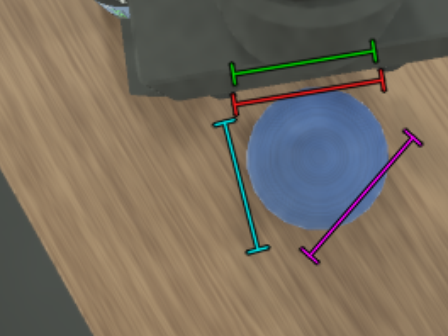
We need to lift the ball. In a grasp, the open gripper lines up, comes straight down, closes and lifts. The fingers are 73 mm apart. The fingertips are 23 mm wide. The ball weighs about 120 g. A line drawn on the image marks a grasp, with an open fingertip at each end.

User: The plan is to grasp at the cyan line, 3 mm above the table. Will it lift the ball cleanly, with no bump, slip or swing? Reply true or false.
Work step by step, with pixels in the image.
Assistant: Open fingertips: (224, 122) and (257, 249)
Way in: clear.
The fingers overlap it by 47 mm from their tips.
They only catch its edge, so the first finger pushes it aside.
Answer: false
